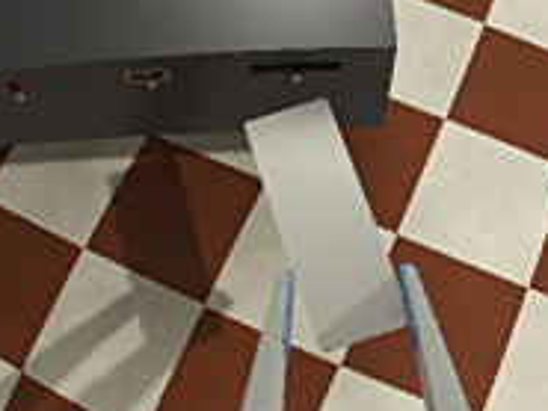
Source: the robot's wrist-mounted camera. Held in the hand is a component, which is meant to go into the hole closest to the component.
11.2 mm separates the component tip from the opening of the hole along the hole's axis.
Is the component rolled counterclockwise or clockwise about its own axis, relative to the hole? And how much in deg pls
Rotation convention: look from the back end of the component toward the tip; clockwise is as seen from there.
Counterclockwise, 2.3°
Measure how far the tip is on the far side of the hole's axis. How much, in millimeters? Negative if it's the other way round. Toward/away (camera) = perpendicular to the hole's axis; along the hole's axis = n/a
+9.0
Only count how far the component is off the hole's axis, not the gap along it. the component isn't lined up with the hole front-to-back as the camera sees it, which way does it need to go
forward, toward the camera
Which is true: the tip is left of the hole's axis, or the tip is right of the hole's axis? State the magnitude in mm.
Left, 3.3 mm
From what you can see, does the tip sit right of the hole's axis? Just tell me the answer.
No
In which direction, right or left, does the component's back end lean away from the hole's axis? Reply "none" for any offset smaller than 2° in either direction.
Right
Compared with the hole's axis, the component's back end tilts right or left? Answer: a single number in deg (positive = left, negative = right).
-16.6
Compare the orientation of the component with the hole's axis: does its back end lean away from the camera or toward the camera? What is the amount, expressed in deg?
Toward, 1.6°
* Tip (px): (285, 112)
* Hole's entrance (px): (295, 68)
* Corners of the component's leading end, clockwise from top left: (243, 123), (325, 97), (325, 103), (245, 129)
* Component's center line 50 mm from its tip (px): (336, 254)
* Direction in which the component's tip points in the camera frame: [-0.34, -0.89, 0.32]
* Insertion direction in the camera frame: [-0.05, -0.94, 0.34]
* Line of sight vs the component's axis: 60.6°
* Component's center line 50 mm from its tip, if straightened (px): (287, 264)
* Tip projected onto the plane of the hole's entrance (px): (285, 83)
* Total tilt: 16.7°
